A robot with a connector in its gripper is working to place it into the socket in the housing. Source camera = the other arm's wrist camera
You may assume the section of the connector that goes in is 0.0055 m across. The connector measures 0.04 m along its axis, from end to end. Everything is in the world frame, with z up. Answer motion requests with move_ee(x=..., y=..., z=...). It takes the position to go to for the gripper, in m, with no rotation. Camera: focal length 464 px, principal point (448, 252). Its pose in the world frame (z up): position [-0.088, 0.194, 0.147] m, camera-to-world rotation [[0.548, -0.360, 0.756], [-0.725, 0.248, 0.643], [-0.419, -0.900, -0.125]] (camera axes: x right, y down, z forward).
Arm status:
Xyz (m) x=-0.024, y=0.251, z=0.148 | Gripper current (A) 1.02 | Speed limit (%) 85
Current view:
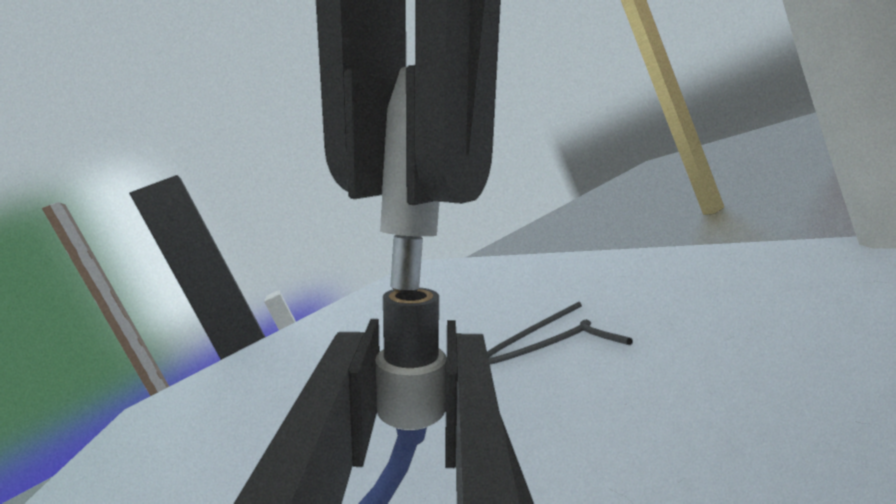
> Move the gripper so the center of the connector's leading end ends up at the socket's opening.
move_ee(x=-0.025, y=0.249, z=0.147)
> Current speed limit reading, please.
85%
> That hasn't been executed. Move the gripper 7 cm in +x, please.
move_ee(x=0.046, y=0.251, z=0.148)
